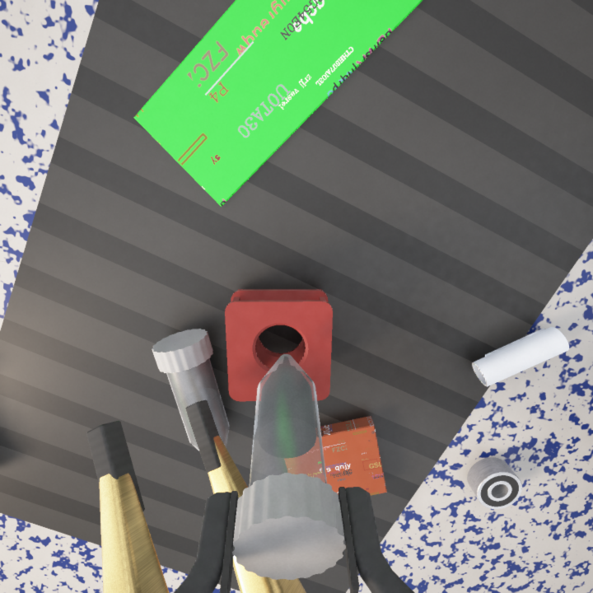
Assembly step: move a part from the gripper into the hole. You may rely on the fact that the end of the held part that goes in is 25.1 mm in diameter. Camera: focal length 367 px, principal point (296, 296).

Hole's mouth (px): (280, 349)
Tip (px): (286, 359)
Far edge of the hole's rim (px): (280, 371)
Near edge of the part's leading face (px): (286, 354)
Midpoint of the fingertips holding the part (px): (288, 492)
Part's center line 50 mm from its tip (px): (287, 444)
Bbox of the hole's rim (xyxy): [255, 325, 305, 371]
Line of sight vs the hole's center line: 24.1 degrees
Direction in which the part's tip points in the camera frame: [-0.04, -0.47, 0.88]
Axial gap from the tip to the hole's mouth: 12.3 mm
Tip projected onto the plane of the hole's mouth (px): (285, 348)
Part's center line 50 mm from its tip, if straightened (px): (286, 421)
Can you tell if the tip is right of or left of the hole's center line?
Right
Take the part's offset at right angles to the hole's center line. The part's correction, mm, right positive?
-2.9 mm
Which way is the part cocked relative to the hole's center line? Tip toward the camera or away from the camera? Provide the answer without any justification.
Toward
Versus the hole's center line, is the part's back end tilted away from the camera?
Yes
